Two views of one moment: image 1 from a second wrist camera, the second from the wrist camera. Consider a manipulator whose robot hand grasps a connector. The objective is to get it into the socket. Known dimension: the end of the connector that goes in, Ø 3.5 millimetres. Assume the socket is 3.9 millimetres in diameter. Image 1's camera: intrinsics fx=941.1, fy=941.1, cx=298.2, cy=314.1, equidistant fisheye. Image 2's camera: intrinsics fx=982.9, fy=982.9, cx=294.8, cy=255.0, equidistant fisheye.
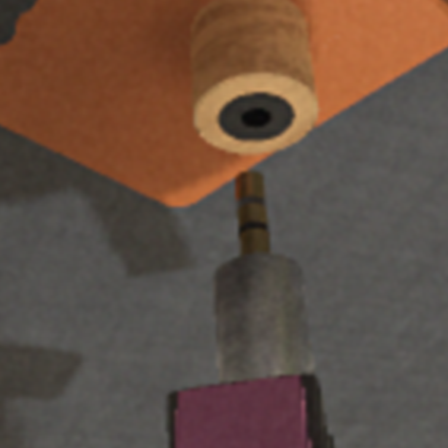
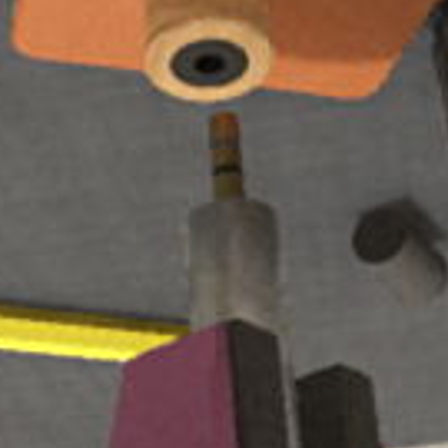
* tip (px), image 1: (248, 175)
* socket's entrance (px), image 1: (256, 117)
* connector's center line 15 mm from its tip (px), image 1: (258, 284)
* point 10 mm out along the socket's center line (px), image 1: (262, 182)
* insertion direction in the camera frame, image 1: [-0.10, -0.88, 0.46]
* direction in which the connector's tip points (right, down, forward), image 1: [-0.10, -0.88, 0.46]
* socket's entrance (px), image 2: (209, 64)
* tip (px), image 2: (223, 116)
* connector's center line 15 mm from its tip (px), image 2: (231, 230)
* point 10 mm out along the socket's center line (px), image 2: (213, 131)
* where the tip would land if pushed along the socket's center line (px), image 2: (219, 58)
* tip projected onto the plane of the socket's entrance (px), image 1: (244, 119)
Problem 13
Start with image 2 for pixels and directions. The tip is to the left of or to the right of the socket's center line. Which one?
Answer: right
